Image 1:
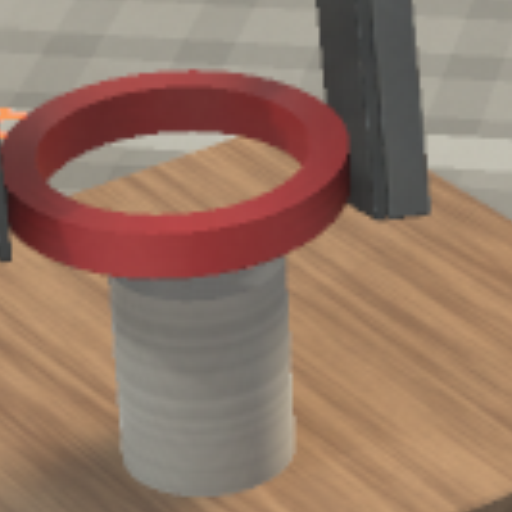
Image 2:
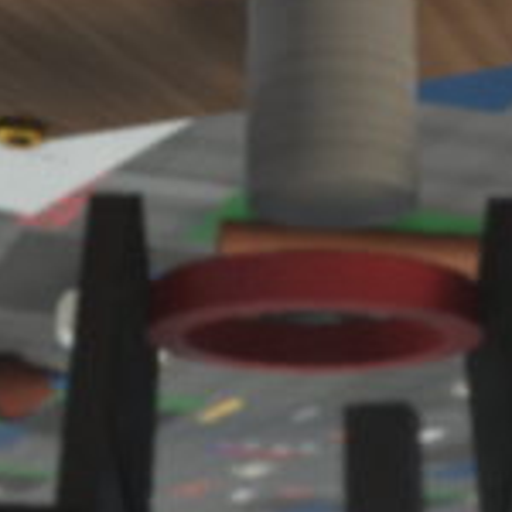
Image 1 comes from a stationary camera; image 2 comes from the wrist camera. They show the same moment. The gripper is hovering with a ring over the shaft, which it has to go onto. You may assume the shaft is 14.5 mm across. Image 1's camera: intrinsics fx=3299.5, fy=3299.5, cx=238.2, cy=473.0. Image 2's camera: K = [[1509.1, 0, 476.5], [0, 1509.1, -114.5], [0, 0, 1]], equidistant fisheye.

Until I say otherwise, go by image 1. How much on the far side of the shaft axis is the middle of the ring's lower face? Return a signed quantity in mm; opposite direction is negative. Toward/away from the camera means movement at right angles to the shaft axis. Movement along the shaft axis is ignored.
-2.4
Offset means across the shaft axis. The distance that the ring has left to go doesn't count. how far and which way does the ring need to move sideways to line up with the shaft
1.3 mm right
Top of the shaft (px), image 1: (196, 256)
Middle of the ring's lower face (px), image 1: (176, 194)
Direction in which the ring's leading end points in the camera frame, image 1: [0.05, 0.84, 0.54]
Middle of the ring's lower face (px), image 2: (314, 293)
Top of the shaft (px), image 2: (332, 204)
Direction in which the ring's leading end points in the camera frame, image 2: [-0.04, -0.87, 0.49]
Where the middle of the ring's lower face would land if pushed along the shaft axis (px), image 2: (313, 212)
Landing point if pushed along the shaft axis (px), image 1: (181, 272)
